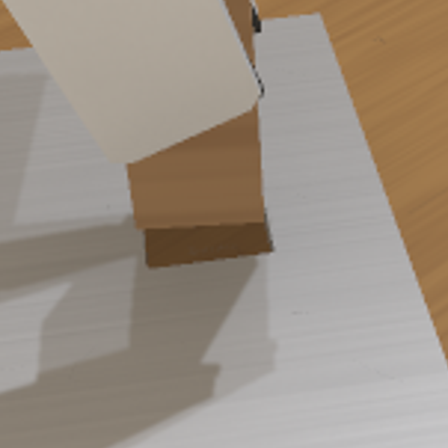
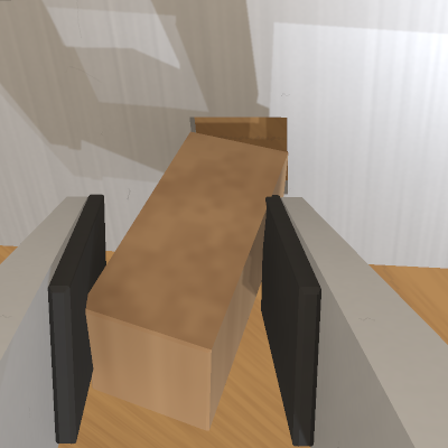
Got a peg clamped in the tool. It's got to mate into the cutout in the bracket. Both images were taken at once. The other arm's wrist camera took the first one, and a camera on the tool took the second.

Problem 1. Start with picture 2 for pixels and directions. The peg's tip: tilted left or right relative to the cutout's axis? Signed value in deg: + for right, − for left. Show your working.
Tip at (236, 179)
30 mm back along its center line: (163, 334)
If it were straight, that would be at (213, 342)
The difference has a component of 51.0 px left
At about 8.66 px/mm, that's 51.0 / 8.66 = 5.9 mm
Its back end leans asin(5.9 / 30) = 11° that way, so its tip points right
Final answer: +11
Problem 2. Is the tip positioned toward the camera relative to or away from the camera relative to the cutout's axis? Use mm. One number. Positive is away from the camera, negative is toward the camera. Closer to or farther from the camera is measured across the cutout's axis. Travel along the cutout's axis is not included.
0.0
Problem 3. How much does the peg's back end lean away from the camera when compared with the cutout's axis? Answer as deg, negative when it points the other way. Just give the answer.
+2
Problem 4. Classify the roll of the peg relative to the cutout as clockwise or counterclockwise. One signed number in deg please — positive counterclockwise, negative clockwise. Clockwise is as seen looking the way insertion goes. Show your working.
Across its tip, its midline runs from (191, 169) to (284, 190)
Matched to the cutout, that would run from (191, 172) to (284, 187)
So it's rolled about 6° clockwise
Final answer: -6
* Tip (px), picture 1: (200, 183)
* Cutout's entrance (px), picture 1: (205, 226)
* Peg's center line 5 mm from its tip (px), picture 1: (196, 152)
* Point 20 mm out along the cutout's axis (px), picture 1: (188, 80)
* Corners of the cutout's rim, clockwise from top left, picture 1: (140, 201), (259, 185), (275, 252), (146, 269)
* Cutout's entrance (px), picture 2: (239, 156)
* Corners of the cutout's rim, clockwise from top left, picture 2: (189, 116), (287, 117), (288, 194), (197, 191)
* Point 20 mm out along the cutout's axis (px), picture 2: (227, 243)
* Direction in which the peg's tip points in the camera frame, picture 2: [0.37, -0.53, 0.76]
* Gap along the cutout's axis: 6.1 mm
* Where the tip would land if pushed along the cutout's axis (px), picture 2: (240, 156)
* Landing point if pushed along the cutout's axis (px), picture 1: (205, 226)
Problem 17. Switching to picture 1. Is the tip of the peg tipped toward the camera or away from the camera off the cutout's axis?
Away
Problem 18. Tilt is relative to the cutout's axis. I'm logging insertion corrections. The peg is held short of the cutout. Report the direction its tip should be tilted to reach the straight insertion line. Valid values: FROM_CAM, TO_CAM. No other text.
TO_CAM
